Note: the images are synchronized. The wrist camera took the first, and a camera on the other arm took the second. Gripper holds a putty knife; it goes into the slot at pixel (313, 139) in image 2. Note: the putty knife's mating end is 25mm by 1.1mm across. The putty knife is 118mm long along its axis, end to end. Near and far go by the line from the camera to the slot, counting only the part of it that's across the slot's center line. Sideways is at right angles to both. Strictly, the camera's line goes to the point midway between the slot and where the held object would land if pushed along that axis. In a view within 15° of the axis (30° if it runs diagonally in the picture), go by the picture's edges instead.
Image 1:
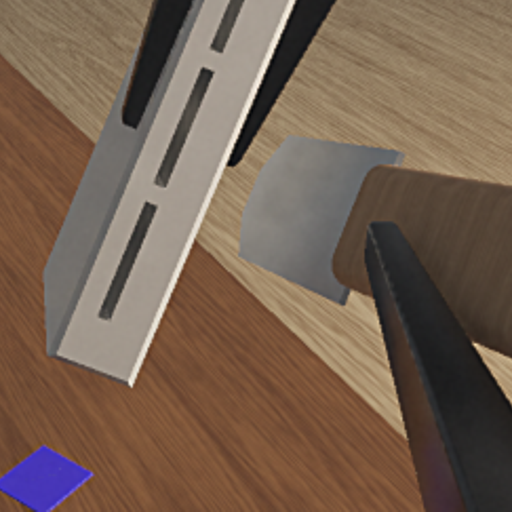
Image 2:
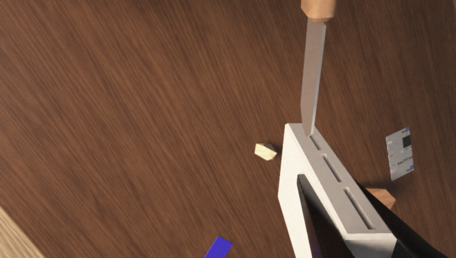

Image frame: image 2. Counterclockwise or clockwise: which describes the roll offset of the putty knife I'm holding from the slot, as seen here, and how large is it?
Clockwise, 3°.
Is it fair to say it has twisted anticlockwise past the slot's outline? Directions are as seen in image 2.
No
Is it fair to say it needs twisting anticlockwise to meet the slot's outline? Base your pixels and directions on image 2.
Yes
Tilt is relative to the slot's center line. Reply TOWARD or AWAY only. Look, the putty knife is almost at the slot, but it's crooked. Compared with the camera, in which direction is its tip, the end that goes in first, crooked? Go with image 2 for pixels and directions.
AWAY
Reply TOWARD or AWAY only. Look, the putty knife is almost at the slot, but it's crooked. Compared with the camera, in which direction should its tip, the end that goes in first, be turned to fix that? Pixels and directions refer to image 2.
TOWARD
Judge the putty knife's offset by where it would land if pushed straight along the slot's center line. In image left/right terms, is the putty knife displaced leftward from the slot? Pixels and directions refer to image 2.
Yes
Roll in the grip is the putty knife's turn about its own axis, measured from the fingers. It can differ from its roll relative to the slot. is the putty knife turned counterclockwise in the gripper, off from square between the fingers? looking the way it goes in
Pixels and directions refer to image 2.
no
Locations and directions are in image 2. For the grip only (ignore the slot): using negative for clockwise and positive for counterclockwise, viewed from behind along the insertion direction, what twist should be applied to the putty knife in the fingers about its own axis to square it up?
24°
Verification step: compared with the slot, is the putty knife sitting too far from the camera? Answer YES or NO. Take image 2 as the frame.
NO
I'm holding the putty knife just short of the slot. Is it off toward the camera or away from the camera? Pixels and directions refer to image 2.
It's off toward the camera.
